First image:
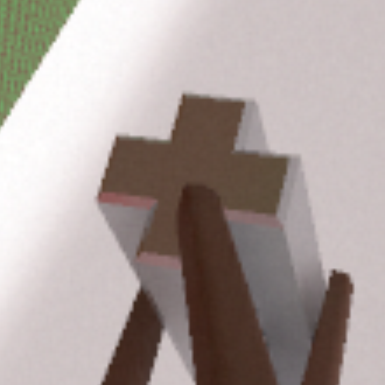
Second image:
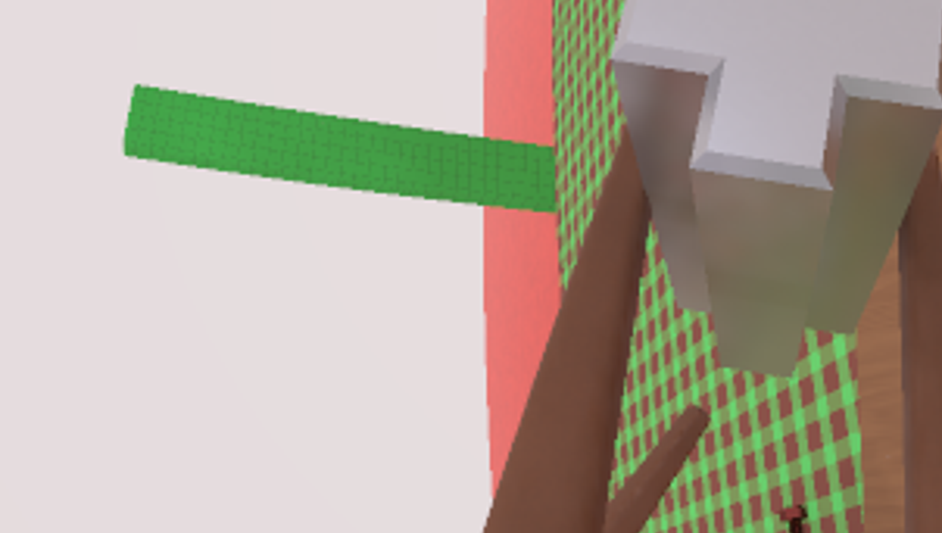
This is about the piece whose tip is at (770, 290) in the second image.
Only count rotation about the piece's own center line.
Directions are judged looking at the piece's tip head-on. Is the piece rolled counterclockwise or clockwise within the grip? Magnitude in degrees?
5° counterclockwise
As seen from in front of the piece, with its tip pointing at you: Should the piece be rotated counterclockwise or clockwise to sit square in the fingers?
Clockwise
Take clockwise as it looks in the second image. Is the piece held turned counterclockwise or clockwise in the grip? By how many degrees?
5° clockwise
